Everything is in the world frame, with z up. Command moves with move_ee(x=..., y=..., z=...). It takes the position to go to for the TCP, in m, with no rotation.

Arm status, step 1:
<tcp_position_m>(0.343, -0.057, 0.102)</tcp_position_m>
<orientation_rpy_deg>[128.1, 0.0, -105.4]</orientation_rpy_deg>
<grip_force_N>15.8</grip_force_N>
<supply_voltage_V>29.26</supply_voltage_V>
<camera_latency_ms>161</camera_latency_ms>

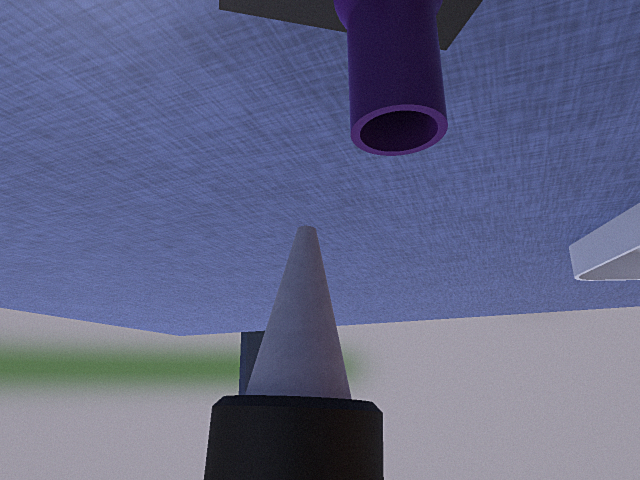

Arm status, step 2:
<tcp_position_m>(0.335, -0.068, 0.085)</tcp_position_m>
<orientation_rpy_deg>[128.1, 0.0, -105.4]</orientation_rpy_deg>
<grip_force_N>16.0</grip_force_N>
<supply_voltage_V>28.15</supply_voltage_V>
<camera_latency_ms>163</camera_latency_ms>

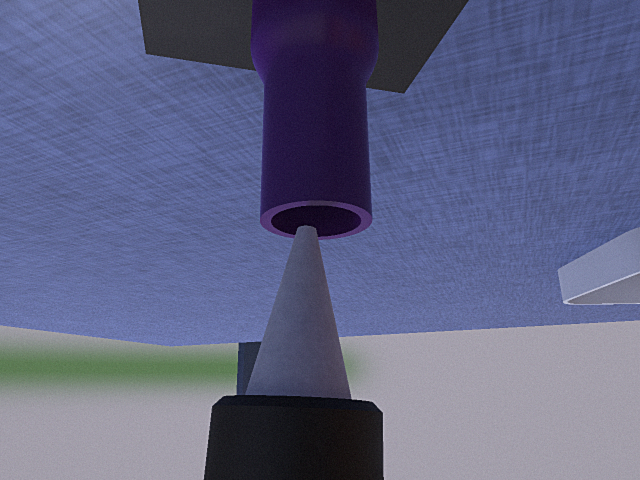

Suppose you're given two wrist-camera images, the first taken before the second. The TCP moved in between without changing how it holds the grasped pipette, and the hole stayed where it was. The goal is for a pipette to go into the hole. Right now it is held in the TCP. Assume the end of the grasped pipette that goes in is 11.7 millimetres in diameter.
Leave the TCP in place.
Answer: move_ee(x=0.335, y=-0.068, z=0.085)
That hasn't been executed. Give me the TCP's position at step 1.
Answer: (0.343, -0.057, 0.102)
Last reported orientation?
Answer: [128.1, 0.0, -105.4]
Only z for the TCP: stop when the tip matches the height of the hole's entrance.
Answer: move_ee(x=0.335, y=-0.068, z=0.083)
